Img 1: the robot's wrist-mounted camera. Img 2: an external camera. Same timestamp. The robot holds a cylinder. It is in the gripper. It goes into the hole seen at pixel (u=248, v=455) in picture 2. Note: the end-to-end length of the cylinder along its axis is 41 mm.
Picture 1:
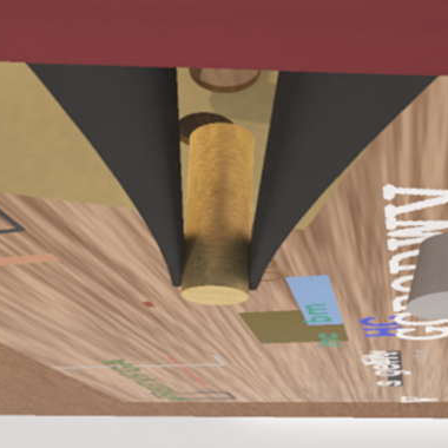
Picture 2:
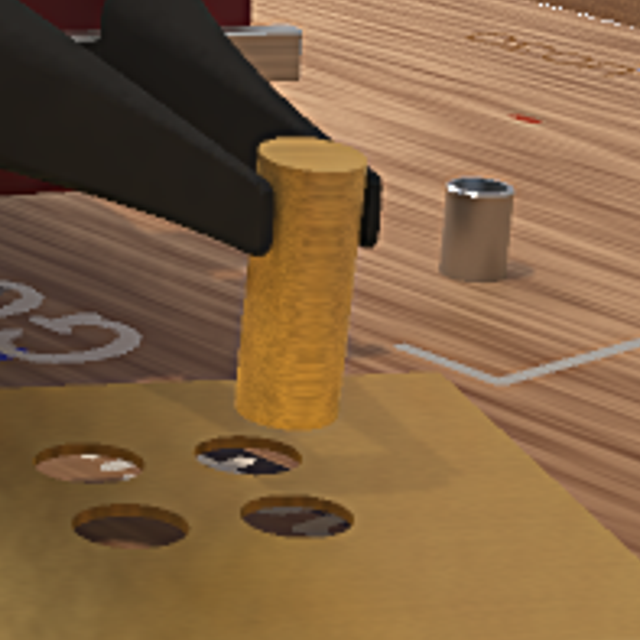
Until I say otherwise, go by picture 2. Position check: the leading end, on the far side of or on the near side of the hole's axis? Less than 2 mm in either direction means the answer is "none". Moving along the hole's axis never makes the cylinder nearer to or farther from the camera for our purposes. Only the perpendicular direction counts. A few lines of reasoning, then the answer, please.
Picture 2: leading end at (286, 409), hole at (248, 455)
Picture 1: leading end at (221, 140), hole at (224, 70)
Let g be the gap along the axis, d the offset away from picture 2's camera, and s the offset to the right in picture 2
s ≈ 5.6 mm
In picture 2 it looks 7.5 mm out along the axis: 0.94 g + 0.35 d = 7.5
In picture 1 it looks 16.3 mm out along the axis: 0.78 g - 0.55 d + 0.29 s = 16.3
Solving: g = 11.7 mm, d = -10.1 mm
Answer: near side
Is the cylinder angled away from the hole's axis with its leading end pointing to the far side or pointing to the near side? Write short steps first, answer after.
Leading end at (286, 409)
30 mm back along its center line: (306, 223)
If it were straight, that would be at (299, 220)
The difference has a component of 3.0 px to the near side
At about 1.82 px/mm, that's 3.0 / 1.82 = 1.6 mm
Its tail end leans asin(1.6 / 30) = 3° that way, so its leading end points to the far side
Answer: far side
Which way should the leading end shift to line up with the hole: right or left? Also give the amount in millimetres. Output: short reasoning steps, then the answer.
Leading end at (286, 409), hole at (248, 455)
Gap along the axis ≈ 11.7 mm
Pushed straight in, it lands at (281, 480)
Its miss has a component of 35.4 px right
Scale that way ≈ 6.36 px/mm
Offset = 35.4 / 6.36 = 5.6 mm
Answer: left, 5.6 mm
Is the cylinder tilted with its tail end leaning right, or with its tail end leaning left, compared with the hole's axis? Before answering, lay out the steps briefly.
Leading end at (286, 409)
30 mm back along its center line: (306, 223)
If it were straight, that would be at (299, 220)
The difference has a component of 7.1 px right
At about 6.72 px/mm, that's 7.1 / 6.72 = 1.1 mm
Its tail end leans asin(1.1 / 30) = 2° that way, so its leading end points left
Answer: right
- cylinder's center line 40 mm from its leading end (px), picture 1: (214, 293)
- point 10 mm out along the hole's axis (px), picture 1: (222, 106)
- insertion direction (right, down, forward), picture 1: [0.06, -0.97, 0.25]
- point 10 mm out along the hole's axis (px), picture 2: (251, 395)
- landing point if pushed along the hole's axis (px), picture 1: (223, 99)
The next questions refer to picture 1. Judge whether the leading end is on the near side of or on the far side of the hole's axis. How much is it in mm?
far side, 11.4 mm
